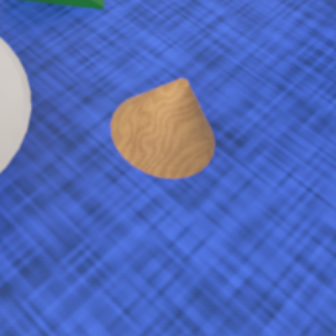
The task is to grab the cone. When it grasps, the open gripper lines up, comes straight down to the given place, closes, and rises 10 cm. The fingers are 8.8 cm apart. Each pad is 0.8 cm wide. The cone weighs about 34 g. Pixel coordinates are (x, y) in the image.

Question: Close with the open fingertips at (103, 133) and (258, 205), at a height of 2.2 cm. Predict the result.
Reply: The fingers miss it, and close on air.
